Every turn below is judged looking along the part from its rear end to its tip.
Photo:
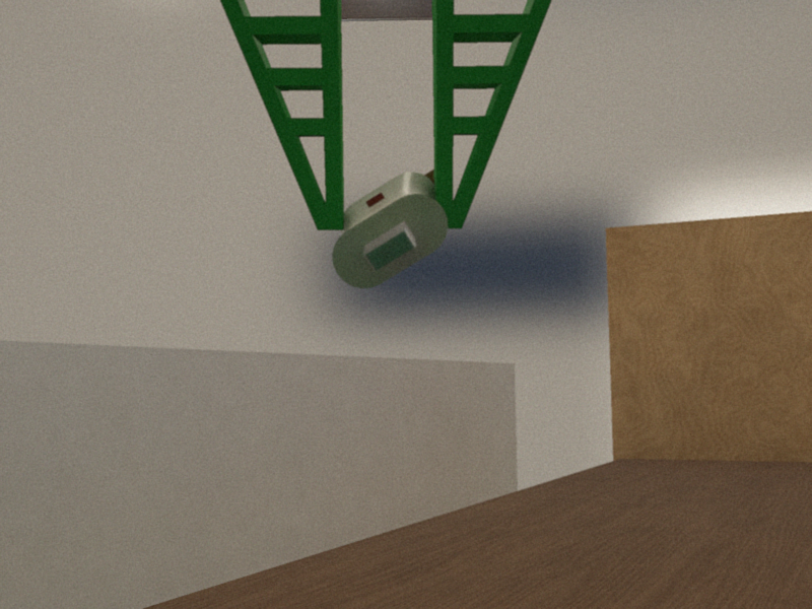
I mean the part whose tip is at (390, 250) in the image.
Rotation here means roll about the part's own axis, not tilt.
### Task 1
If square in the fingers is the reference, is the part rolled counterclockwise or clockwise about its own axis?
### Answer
Clockwise

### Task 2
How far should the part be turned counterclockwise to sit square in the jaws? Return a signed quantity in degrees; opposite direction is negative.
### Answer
31.2
